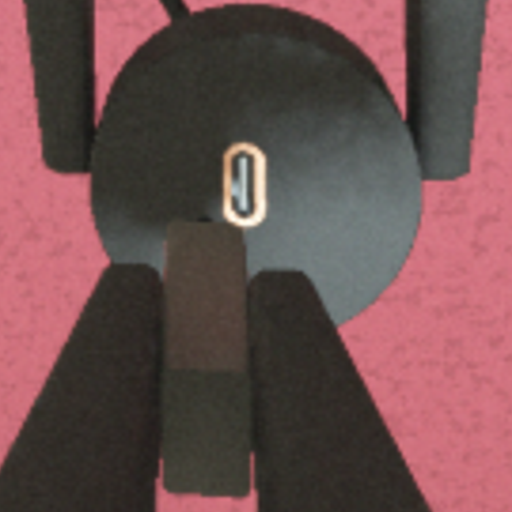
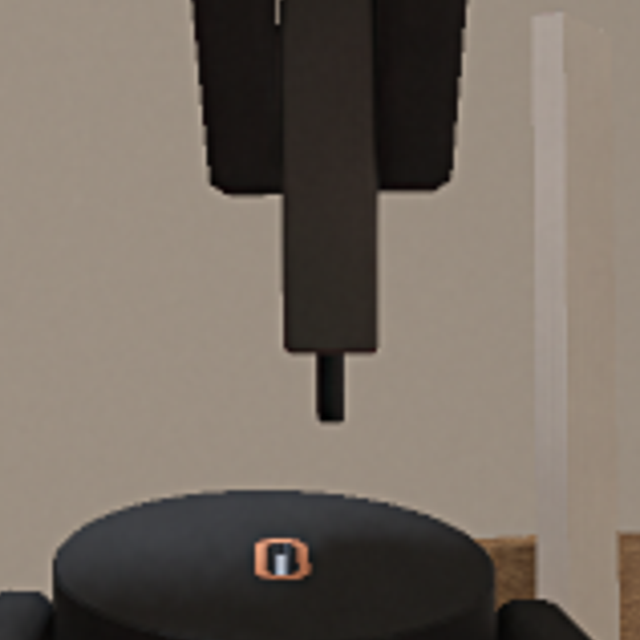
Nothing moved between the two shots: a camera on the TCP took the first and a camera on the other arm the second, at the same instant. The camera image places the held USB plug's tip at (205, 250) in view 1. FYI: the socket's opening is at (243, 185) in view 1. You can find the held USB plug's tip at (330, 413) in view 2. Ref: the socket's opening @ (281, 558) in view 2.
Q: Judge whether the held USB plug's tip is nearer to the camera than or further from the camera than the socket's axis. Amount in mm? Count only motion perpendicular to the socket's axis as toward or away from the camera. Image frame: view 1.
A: Further, 3.1 mm
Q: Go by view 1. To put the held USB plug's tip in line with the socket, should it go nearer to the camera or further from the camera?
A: Nearer
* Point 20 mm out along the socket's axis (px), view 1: (248, 248)
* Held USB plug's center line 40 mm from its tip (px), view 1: (206, 429)
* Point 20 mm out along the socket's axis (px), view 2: (278, 349)
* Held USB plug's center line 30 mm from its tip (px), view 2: (326, 94)
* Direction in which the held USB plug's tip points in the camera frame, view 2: [0.03, 0.99, 0.12]
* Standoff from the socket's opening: 13.1 mm
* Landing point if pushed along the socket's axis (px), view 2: (331, 547)
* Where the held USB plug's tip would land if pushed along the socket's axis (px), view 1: (205, 208)
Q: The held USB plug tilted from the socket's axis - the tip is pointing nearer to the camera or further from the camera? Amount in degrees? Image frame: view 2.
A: 0 degrees
